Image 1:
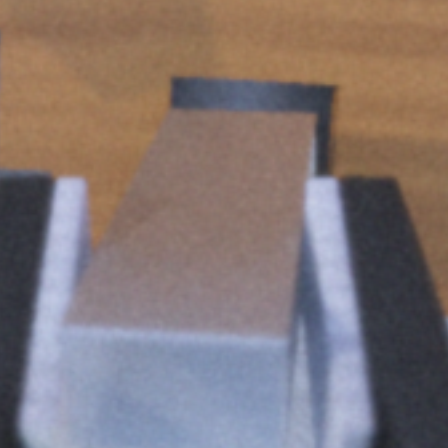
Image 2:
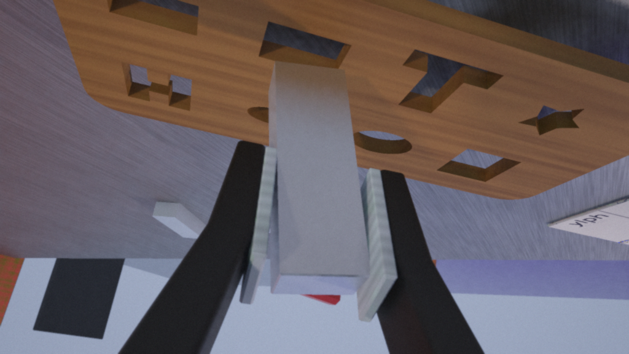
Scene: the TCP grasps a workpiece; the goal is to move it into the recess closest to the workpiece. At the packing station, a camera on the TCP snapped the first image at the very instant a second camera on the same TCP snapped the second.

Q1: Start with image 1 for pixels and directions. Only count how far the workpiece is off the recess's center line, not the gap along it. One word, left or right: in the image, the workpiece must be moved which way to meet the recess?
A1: right

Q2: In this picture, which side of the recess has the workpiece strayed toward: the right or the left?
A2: It has strayed toward the left.

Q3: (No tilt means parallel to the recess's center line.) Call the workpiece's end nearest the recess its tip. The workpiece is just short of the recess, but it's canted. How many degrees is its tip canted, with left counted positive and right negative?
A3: -8°

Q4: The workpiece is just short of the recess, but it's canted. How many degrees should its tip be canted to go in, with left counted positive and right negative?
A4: +8°

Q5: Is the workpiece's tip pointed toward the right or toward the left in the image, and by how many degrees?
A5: Toward the right, 8°

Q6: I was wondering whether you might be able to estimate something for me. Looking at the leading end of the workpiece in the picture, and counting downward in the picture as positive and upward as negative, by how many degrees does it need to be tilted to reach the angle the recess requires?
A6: +12°

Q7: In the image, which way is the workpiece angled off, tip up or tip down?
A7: Tip up

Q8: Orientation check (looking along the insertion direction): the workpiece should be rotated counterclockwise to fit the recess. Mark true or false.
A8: False
